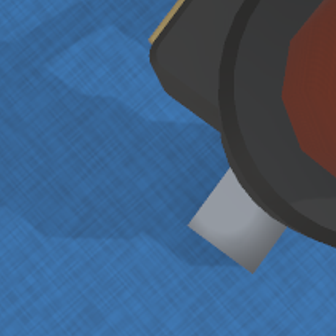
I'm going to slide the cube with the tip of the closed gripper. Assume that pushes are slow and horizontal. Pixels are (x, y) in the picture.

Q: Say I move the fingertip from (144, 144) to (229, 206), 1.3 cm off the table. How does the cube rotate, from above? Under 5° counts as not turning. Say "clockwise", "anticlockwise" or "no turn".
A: no turn

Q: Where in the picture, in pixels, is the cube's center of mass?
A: (242, 215)

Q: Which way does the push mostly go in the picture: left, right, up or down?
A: right
